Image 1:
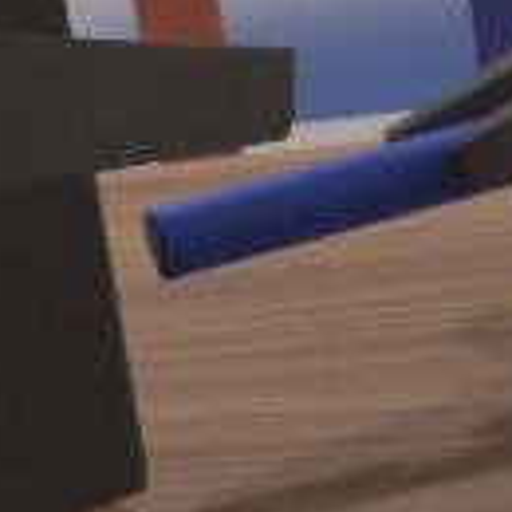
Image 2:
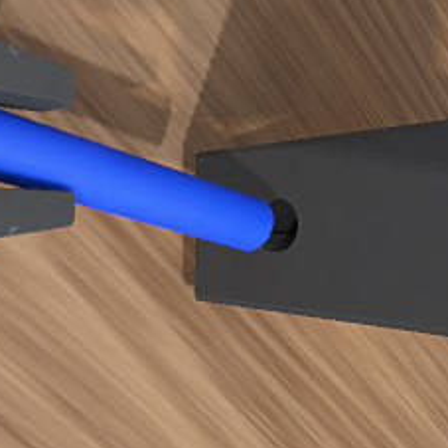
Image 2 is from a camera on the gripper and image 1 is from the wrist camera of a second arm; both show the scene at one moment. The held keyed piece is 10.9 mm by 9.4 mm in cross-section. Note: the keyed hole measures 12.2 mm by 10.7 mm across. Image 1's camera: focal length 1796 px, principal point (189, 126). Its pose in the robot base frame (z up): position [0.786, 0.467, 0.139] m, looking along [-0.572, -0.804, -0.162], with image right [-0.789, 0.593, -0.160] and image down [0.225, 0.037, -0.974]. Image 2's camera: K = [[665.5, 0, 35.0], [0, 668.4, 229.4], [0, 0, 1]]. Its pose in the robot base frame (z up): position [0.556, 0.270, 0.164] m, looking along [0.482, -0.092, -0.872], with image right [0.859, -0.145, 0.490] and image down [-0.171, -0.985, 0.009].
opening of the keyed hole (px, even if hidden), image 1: (79, 304)
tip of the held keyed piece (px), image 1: (152, 240)
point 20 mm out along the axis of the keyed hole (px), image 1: (202, 269)
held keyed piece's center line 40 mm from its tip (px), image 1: (404, 172)
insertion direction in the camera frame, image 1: [-0.88, 0.22, -0.43]
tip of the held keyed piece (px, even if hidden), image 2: (252, 224)
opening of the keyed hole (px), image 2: (274, 225)
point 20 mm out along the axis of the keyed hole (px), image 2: (196, 224)
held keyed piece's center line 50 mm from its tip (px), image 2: (9, 149)
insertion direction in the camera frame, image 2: [0.87, 0.00, 0.49]
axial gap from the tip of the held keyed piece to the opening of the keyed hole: 12.8 mm
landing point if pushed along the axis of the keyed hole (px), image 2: (302, 225)
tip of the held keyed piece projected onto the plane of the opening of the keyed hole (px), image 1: (72, 261)
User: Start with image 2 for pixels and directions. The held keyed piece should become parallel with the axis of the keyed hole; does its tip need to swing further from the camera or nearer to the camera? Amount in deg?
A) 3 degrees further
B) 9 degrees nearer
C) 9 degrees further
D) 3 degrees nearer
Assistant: D
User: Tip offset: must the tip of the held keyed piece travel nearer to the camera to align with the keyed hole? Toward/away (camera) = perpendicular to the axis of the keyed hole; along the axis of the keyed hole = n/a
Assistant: no
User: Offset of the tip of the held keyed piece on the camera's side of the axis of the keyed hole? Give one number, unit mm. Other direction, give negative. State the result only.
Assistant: 6.3
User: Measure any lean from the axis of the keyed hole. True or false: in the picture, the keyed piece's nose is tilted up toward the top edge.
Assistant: False
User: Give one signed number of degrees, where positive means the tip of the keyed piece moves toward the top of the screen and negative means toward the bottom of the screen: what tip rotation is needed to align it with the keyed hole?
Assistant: 12
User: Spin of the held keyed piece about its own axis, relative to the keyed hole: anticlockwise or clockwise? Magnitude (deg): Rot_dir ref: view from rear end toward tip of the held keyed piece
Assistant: anticlockwise, 1 degree
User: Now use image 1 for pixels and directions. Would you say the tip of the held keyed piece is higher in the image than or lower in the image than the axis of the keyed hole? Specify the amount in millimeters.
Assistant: higher, 6.1 mm
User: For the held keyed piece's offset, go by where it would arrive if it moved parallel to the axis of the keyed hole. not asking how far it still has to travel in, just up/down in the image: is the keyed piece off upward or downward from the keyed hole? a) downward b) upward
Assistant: b
